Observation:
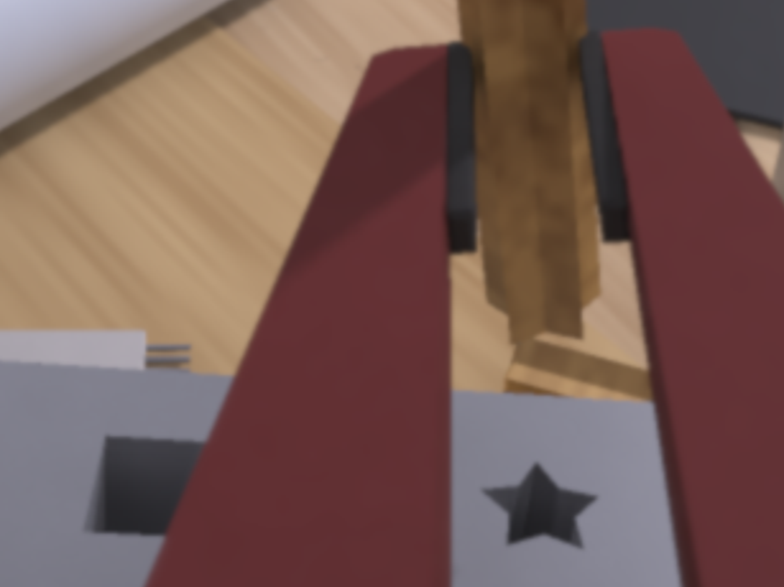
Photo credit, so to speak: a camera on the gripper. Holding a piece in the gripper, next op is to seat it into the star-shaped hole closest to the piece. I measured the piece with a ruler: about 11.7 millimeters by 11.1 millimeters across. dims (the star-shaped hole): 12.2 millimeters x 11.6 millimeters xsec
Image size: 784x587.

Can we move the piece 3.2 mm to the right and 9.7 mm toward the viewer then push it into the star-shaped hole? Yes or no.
No. Swing the piece's tail end 11.3 degrees to the right and 2.9 degrees away from the viewer, pivoting on its leading end. Then make that move, and guide it straight in.

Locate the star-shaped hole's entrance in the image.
(541, 507)

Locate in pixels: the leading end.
(544, 314)

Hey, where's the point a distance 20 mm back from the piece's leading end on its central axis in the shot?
(532, 147)

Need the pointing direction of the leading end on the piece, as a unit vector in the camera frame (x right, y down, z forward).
[0.08, 0.88, 0.48]

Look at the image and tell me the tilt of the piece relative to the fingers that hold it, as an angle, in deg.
90.0 degrees

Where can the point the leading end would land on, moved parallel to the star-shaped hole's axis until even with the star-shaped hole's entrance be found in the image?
(523, 434)

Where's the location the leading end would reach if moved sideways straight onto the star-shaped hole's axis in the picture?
(565, 383)

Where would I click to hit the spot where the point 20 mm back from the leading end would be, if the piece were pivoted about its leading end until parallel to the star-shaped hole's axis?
(574, 146)
